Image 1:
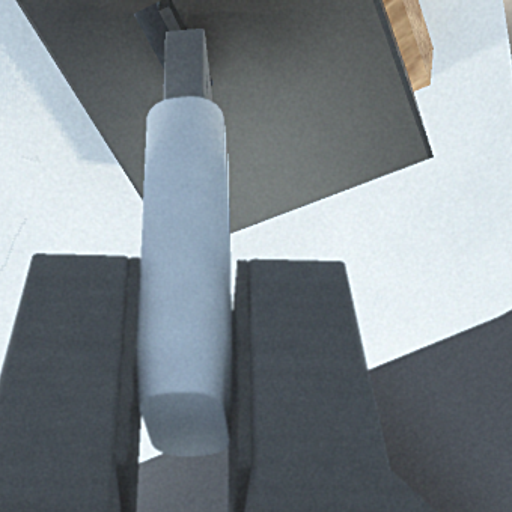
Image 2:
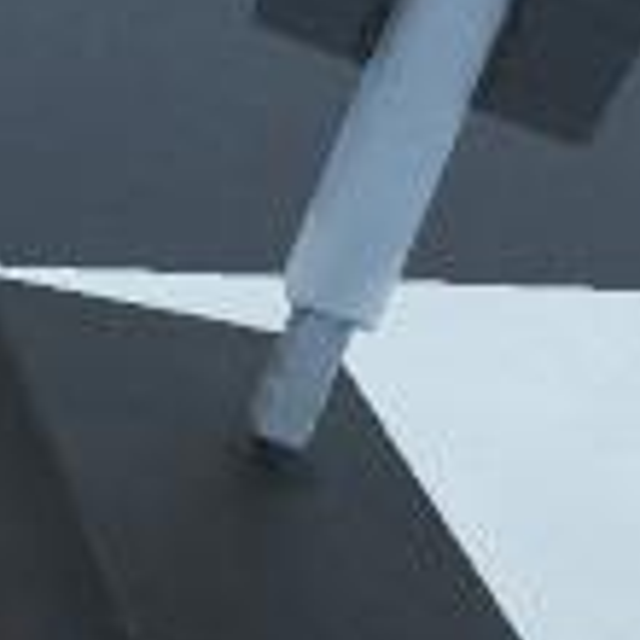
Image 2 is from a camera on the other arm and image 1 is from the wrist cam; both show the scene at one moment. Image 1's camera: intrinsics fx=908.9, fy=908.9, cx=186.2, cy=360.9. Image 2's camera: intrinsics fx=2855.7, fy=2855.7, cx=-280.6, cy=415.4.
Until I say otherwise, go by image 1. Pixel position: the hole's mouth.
(175, 50)
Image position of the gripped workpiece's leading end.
(190, 69)
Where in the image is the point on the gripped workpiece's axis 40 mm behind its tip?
(186, 353)
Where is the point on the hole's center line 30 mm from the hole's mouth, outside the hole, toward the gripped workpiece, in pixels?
(166, 196)
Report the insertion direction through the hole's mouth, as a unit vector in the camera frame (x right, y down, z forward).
[0.02, -0.71, 0.70]
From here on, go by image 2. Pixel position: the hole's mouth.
(287, 460)
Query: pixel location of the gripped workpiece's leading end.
(276, 431)
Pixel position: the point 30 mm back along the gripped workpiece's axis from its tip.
(404, 116)
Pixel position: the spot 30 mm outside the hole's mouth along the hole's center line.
(413, 160)
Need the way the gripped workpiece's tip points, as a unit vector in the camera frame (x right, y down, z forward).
[-0.33, 0.92, 0.23]
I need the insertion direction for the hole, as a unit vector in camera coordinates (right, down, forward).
[-0.27, 0.85, 0.45]
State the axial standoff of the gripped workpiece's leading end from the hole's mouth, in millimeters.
1 mm
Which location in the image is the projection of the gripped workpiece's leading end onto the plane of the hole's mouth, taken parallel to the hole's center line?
(270, 445)
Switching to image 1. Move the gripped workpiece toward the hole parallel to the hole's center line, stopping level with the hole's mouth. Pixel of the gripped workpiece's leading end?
(190, 63)
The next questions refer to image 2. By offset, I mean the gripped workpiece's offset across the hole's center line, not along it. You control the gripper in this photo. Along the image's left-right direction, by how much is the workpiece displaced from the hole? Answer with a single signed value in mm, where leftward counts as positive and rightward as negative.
+2 mm
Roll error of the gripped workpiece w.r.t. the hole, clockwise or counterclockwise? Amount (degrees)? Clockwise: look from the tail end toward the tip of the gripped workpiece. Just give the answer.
clockwise, 20 degrees
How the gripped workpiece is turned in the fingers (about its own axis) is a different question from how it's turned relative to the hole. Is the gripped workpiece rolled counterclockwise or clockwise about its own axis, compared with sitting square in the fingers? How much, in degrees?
counterclockwise, 7 degrees
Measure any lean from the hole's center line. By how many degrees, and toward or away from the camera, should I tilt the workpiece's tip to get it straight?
14 degrees, away from the camera.
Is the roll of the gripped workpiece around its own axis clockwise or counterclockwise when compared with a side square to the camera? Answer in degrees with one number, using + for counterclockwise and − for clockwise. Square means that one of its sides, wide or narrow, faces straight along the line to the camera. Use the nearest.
6
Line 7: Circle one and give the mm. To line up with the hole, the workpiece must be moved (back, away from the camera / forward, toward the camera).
Forward, toward the camera, 2 mm
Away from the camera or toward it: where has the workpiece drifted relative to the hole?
Away from it
